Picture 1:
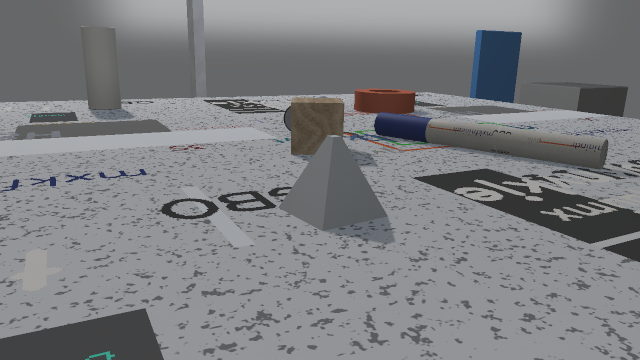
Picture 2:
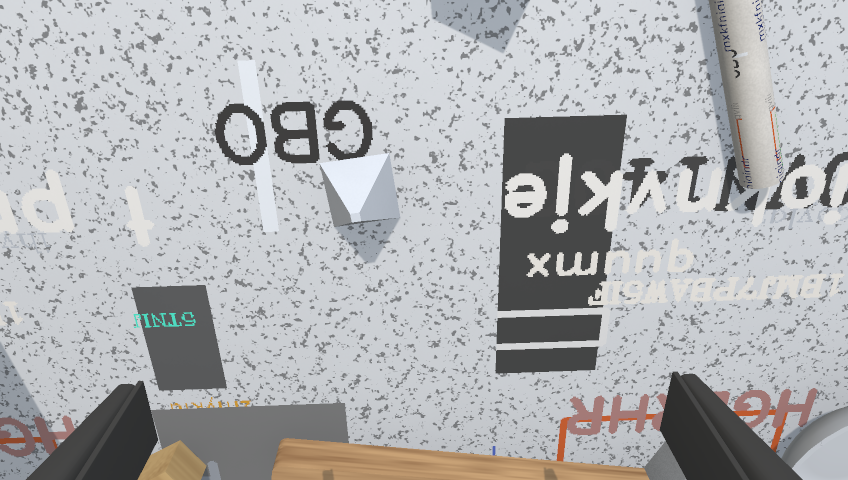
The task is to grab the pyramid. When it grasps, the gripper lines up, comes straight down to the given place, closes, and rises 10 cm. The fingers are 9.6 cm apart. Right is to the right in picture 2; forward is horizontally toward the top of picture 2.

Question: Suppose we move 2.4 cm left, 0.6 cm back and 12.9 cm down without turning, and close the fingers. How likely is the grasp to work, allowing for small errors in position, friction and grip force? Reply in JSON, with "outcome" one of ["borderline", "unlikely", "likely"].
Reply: {"outcome": "likely"}
